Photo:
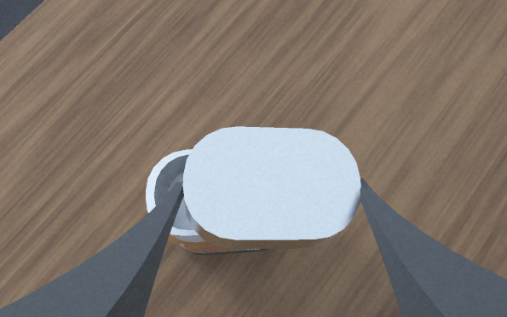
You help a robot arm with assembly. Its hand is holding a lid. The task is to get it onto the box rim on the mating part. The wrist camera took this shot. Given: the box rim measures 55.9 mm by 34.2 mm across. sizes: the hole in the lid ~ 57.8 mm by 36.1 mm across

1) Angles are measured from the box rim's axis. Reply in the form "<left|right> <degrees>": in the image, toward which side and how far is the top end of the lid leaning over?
right 10
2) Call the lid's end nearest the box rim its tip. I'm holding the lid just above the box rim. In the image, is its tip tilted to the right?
No
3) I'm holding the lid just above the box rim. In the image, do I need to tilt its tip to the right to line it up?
Yes
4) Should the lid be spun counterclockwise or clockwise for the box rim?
Counterclockwise
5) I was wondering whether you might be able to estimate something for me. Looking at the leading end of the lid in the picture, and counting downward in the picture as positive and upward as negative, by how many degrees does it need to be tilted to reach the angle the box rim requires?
-3°
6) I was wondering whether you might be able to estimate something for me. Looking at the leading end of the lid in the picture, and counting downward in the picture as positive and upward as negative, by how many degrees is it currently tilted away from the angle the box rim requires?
+3°
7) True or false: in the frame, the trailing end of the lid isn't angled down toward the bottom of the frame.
True
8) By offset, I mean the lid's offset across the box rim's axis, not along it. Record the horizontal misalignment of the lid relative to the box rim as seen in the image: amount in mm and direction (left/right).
19.9 mm right
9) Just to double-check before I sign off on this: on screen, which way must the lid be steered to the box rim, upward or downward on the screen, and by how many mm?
Upward, 3.8 mm
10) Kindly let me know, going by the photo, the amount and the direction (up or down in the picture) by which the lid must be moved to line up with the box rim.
Up, 3.8 mm
